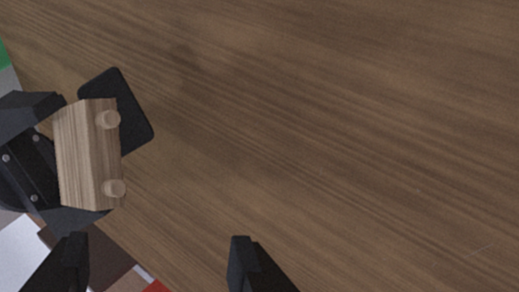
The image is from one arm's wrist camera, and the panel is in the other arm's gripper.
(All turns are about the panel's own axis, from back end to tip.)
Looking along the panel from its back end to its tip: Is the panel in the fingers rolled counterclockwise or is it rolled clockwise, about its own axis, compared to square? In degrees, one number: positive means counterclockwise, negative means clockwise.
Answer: 28
